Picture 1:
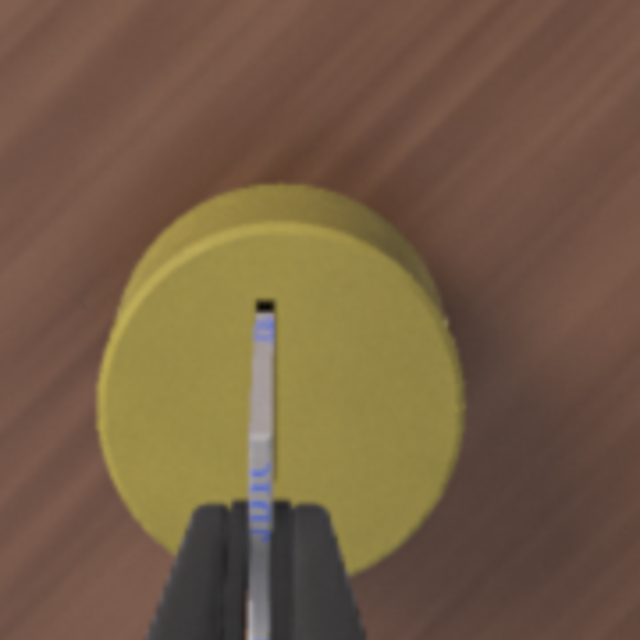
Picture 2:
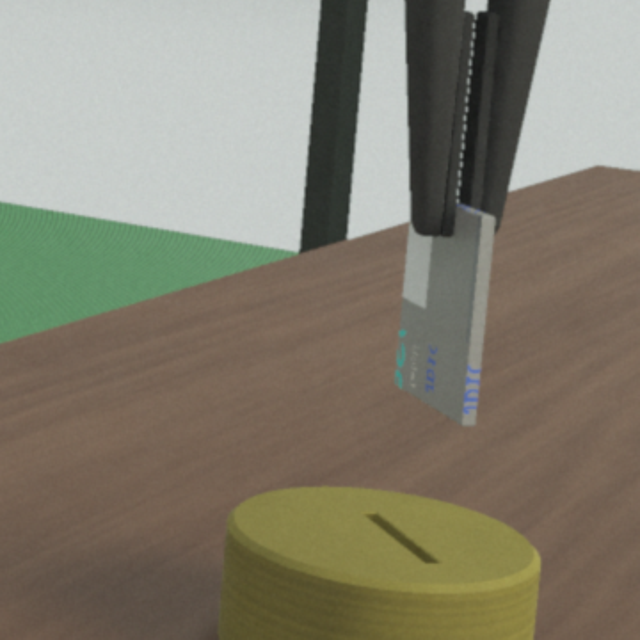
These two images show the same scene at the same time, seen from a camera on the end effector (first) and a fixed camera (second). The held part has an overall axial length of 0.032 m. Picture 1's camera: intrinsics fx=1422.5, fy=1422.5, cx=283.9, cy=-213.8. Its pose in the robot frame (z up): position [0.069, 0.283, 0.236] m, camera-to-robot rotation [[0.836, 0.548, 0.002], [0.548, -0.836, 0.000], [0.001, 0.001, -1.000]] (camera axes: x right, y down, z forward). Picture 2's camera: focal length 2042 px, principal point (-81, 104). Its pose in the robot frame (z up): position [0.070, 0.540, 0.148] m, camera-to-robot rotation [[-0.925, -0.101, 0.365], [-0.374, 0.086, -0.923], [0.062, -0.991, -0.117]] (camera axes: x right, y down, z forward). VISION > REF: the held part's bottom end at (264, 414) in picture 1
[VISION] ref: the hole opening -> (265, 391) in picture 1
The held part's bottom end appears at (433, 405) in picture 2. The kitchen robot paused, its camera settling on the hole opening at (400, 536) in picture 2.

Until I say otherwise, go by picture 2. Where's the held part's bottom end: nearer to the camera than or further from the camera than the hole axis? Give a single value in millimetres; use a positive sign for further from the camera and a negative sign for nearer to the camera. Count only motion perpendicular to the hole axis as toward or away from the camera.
-6.9
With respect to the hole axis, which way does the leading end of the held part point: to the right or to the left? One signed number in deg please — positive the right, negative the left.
0
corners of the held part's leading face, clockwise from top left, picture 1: (255, 311), (273, 311), (273, 516), (255, 516)
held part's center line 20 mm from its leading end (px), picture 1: (262, 499)
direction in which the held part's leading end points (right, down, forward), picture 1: [0.00, 0.00, 1.00]
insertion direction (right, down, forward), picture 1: [0.00, 0.00, 1.00]
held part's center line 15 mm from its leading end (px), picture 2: (442, 310)
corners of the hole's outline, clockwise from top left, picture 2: (362, 512), (376, 512), (441, 563), (426, 563)
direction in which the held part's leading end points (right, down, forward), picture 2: [-0.06, 0.99, 0.12]
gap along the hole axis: 23.8 mm
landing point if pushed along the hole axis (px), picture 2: (419, 552)
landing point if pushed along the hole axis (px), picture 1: (266, 335)
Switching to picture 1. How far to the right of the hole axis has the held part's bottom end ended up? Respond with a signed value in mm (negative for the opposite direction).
0.0
